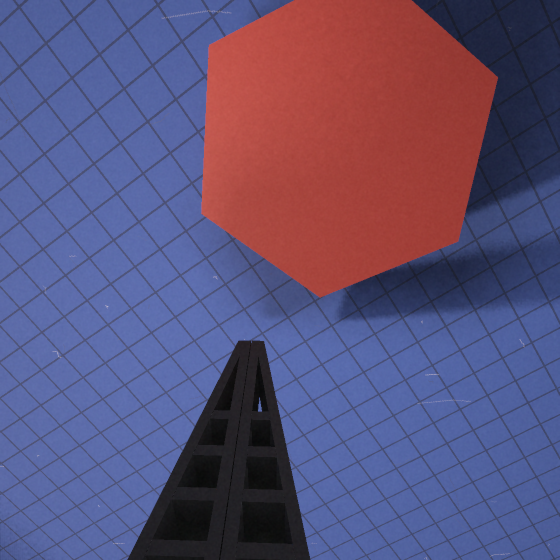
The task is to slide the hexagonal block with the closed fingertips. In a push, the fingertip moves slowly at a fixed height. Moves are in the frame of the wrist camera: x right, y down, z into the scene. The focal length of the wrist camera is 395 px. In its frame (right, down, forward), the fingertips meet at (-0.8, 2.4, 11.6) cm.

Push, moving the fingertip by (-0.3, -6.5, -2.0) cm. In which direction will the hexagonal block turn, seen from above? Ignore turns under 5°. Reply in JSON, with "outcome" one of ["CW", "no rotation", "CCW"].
{"outcome": "CW"}

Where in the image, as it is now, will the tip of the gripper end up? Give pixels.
(235, 110)

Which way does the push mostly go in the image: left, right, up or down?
up

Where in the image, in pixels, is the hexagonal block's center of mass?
(334, 150)

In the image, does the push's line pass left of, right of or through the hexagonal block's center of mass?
Left of it
